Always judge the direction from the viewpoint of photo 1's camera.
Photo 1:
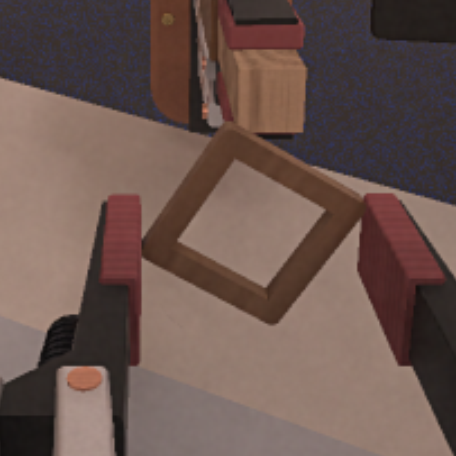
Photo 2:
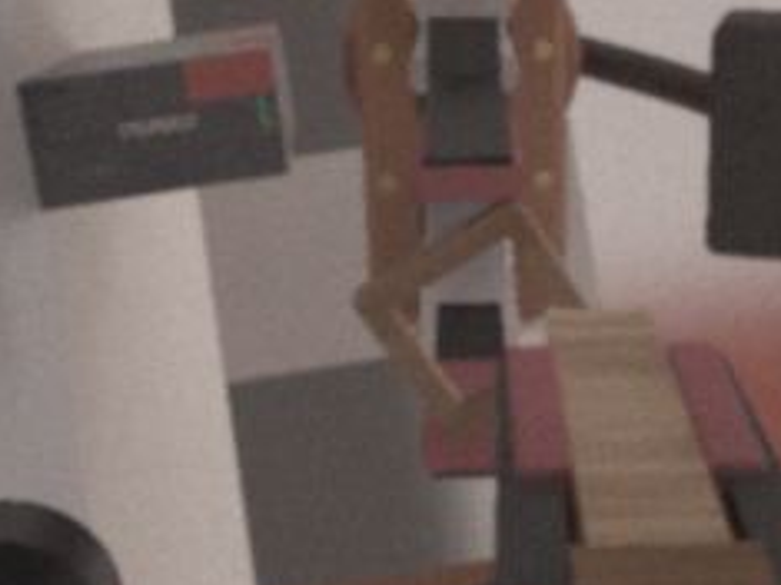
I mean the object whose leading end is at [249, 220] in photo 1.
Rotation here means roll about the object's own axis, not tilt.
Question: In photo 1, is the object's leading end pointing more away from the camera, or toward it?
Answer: away
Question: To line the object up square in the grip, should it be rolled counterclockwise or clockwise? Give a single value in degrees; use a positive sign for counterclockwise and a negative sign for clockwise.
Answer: 32
